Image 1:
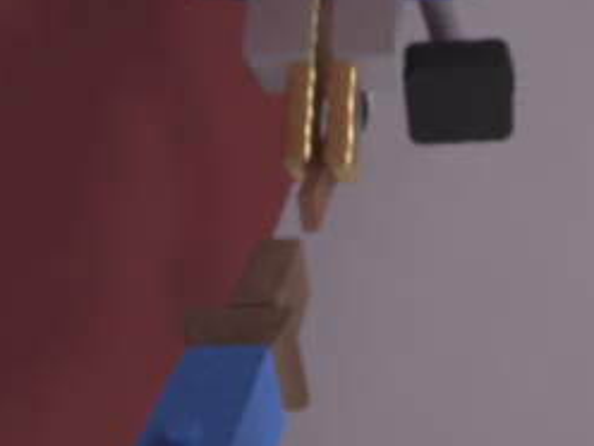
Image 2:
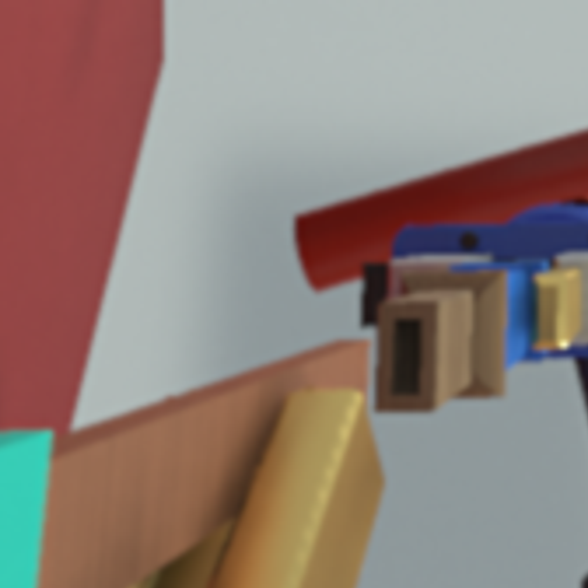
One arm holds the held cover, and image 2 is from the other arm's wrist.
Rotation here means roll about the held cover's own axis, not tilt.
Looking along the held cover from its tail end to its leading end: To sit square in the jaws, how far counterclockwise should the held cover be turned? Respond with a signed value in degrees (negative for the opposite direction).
0.0
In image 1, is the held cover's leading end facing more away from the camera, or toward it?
away
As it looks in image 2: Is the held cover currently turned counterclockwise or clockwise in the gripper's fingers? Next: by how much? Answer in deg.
0.0 degrees
